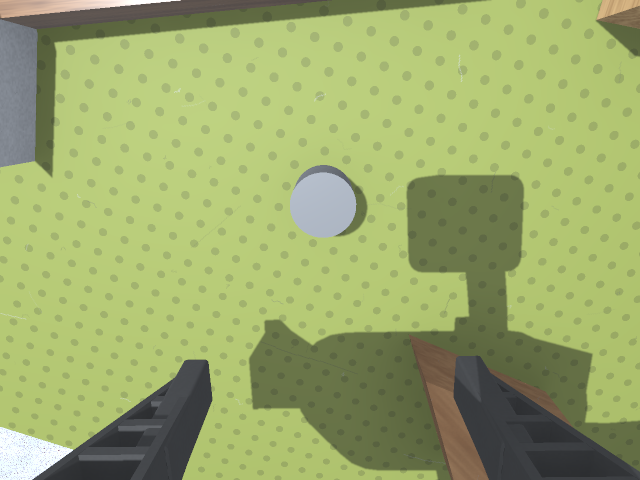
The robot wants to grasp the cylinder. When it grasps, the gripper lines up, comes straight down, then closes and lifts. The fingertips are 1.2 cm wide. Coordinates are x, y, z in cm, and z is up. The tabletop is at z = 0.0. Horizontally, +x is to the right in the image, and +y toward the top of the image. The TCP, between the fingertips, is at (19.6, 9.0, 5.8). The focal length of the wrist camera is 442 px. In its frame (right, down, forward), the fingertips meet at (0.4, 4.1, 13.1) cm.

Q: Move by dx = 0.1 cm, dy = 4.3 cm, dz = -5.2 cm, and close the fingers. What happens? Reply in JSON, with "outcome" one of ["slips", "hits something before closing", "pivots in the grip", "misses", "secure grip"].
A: {"outcome": "secure grip"}
